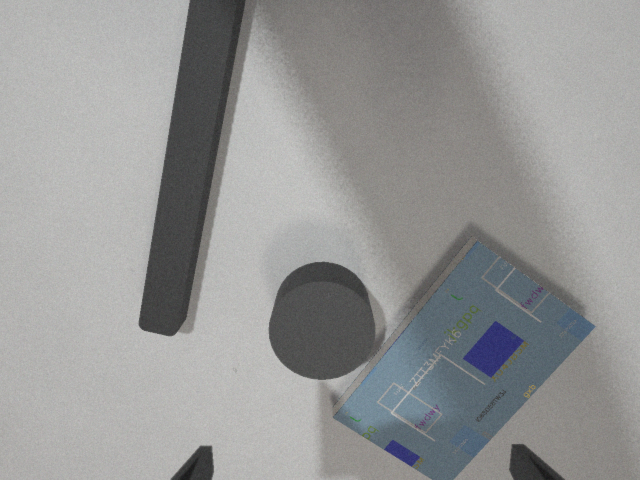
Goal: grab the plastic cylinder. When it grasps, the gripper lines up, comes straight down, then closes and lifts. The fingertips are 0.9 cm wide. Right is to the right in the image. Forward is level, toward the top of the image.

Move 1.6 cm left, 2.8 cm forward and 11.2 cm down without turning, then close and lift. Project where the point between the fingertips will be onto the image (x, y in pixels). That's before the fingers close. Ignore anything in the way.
(315, 260)

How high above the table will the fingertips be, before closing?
1.3 cm

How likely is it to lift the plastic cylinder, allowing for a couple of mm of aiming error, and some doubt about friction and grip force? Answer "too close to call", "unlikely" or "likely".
unlikely
